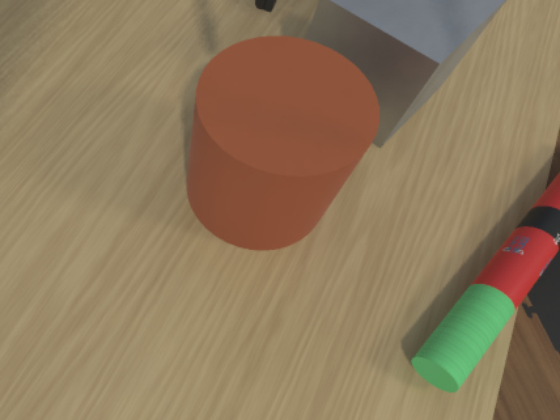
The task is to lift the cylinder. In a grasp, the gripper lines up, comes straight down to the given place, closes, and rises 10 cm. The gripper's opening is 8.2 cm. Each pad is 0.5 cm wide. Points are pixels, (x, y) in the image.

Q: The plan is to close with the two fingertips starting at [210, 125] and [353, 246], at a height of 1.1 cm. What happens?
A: It's held firmly, and lifts cleanly.
